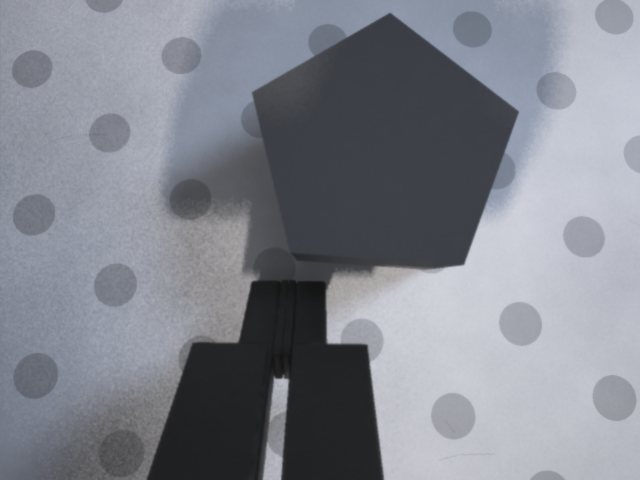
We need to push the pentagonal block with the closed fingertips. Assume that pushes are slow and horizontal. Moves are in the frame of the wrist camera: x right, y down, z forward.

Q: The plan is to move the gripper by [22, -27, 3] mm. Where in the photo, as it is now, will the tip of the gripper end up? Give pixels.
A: [347, 218]

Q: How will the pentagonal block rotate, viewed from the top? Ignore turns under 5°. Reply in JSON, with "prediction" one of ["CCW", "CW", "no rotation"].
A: {"prediction": "no rotation"}

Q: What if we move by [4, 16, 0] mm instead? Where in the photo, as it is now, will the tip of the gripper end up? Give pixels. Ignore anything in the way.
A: [299, 336]
